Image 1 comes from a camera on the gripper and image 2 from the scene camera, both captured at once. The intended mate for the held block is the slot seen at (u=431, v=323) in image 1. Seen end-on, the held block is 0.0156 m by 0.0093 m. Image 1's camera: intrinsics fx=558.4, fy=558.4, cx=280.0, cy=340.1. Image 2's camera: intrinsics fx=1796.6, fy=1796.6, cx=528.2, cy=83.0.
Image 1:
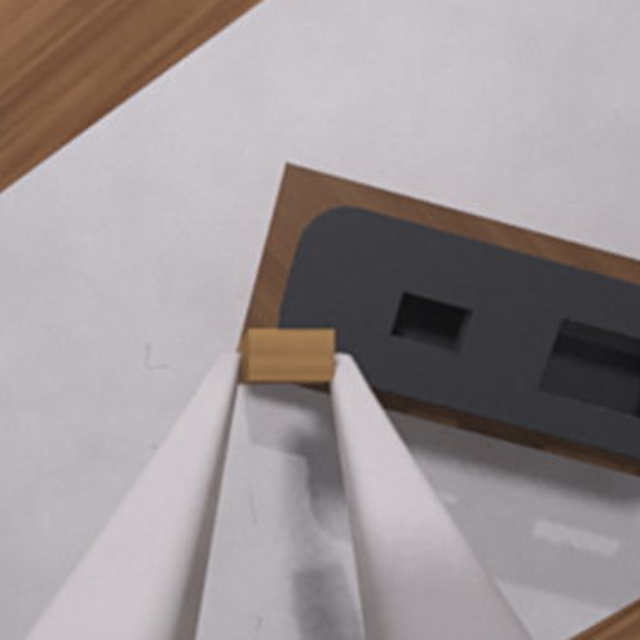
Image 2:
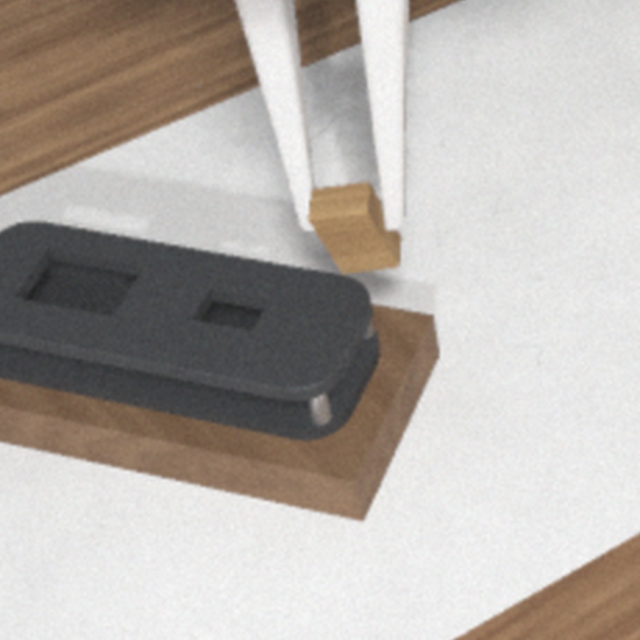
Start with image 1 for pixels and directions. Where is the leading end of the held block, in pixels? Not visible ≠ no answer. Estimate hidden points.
[271, 364]
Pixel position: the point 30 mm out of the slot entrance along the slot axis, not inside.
[471, 340]
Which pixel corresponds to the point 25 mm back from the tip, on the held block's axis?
[290, 356]
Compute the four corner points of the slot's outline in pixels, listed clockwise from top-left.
[403, 291], [473, 310], [458, 354], [389, 335]
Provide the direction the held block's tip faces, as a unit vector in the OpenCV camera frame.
[-0.15, 0.10, 0.98]
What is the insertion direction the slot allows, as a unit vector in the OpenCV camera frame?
[0.01, -0.14, 0.99]
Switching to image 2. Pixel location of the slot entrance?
[230, 309]
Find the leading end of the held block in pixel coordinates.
[372, 255]
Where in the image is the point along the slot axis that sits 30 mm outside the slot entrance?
[208, 228]
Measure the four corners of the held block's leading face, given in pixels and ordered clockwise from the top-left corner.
[345, 244], [402, 237], [399, 267], [342, 274]
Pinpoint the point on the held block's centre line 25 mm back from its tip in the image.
[341, 205]
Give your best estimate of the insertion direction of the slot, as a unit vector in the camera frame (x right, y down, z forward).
[0.08, 0.77, 0.64]
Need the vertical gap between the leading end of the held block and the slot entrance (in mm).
10.6 mm
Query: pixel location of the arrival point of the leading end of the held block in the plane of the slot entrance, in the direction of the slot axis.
[377, 284]
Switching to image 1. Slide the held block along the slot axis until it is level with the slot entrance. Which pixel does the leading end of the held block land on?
[273, 356]
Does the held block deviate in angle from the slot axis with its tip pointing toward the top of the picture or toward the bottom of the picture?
down
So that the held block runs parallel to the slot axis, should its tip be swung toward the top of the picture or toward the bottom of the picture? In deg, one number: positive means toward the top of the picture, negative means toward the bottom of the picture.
14
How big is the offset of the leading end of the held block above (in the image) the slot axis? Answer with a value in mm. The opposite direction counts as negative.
-8.2
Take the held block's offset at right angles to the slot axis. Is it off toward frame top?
No
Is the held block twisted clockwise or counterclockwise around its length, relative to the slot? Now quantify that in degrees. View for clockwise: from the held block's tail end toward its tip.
counterclockwise, 14 degrees
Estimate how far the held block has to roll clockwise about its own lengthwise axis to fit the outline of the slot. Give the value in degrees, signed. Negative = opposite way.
14
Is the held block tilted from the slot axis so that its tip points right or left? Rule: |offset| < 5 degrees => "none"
left
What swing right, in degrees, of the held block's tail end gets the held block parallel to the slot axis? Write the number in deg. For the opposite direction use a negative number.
-9
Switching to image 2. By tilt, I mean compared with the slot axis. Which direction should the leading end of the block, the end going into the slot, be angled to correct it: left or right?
left
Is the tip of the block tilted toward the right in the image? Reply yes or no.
yes
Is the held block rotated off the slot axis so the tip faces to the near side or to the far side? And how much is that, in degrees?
far side, 11 degrees
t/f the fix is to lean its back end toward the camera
false
